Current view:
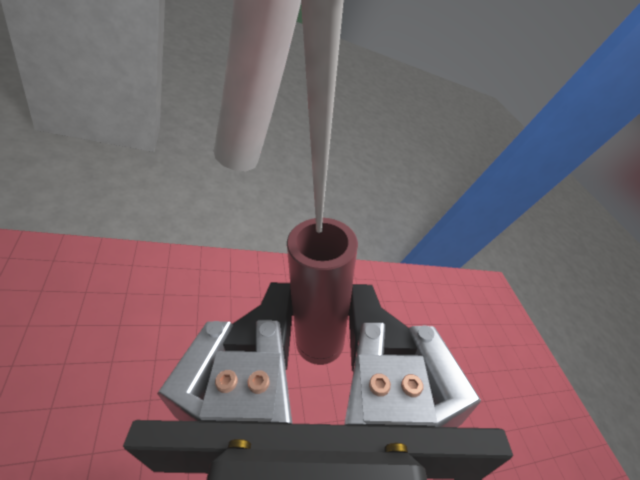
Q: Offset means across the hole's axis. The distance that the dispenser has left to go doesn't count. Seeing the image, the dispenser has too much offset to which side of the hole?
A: The left

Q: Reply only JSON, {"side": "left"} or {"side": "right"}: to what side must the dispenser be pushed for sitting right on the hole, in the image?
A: {"side": "right"}

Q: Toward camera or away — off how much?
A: 1.5 mm toward the camera.

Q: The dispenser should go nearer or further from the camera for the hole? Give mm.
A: Further, 1.5 mm.

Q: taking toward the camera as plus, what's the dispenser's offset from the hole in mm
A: +1.5 mm
